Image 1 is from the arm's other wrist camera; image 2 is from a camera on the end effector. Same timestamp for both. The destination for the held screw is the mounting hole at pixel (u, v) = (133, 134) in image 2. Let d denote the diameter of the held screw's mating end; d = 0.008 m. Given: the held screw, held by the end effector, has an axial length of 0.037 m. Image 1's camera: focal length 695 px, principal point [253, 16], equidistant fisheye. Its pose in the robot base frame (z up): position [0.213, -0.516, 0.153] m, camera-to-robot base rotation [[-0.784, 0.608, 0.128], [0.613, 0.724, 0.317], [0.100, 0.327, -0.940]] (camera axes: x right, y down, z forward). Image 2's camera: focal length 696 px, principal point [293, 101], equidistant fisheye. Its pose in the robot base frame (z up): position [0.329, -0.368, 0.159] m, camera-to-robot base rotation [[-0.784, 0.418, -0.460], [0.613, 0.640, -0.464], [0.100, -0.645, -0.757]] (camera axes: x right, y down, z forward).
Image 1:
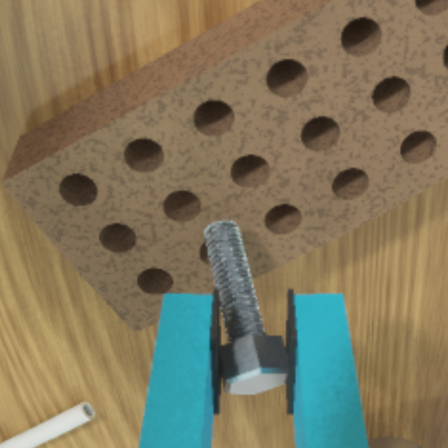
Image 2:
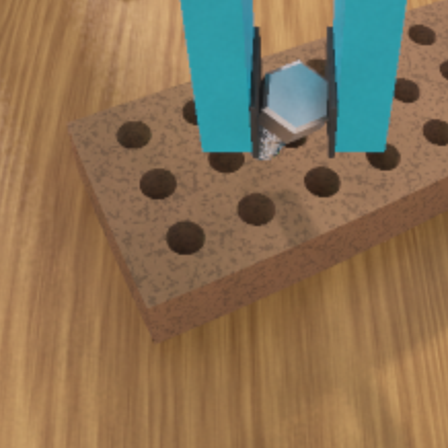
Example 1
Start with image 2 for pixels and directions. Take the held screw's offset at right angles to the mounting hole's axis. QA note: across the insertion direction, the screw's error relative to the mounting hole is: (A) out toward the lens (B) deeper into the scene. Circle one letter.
A
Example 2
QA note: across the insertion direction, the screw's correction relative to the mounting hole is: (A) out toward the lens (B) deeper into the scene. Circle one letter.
B
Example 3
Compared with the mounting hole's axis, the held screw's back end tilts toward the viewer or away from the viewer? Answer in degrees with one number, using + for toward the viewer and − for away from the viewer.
22.4
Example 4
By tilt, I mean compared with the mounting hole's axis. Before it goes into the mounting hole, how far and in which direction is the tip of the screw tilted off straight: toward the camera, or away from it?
22.4° away from the camera
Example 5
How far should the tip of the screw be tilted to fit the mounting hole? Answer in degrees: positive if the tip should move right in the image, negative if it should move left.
+5.0°
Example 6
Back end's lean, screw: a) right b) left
a
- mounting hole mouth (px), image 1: [78, 190]
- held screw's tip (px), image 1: [221, 228]
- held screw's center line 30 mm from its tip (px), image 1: [250, 353]
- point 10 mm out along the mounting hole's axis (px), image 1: [72, 215]
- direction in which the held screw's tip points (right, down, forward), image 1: [-0.22, -0.65, 0.73]
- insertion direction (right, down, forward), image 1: [-0.10, -0.33, 0.94]
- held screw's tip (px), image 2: [263, 144]
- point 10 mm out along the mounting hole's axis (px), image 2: [130, 108]
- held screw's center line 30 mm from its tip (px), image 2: [290, 106]
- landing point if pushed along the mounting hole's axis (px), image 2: [260, 164]
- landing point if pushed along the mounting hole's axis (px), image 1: [219, 208]
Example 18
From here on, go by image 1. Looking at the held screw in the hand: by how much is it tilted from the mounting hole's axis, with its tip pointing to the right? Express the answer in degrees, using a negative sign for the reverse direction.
-9.6
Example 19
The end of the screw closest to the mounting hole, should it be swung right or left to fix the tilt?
It should be swung right.
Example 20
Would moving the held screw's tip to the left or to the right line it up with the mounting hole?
left
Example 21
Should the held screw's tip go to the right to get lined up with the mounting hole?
no
